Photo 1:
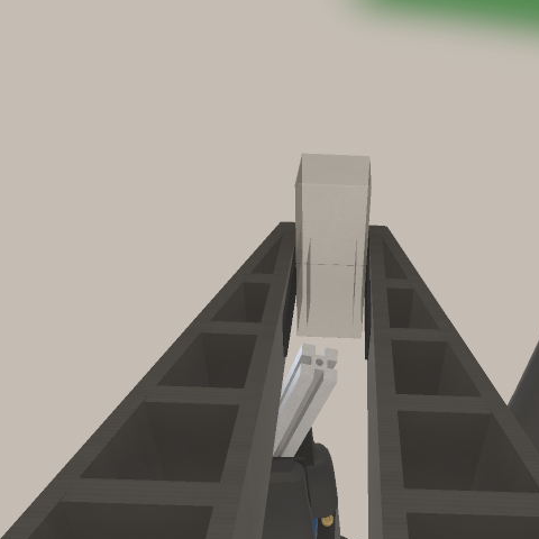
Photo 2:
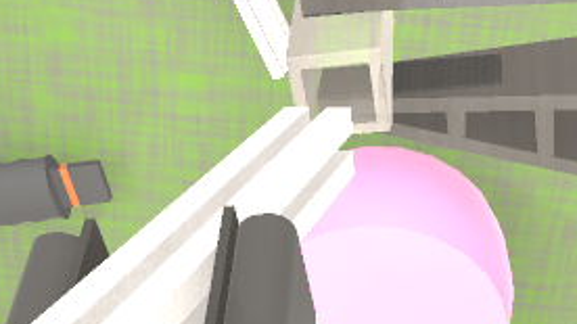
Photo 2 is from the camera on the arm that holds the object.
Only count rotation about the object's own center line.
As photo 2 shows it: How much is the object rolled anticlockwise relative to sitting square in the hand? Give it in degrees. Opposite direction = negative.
-4

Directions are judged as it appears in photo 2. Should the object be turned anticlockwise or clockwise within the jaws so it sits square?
anticlockwise
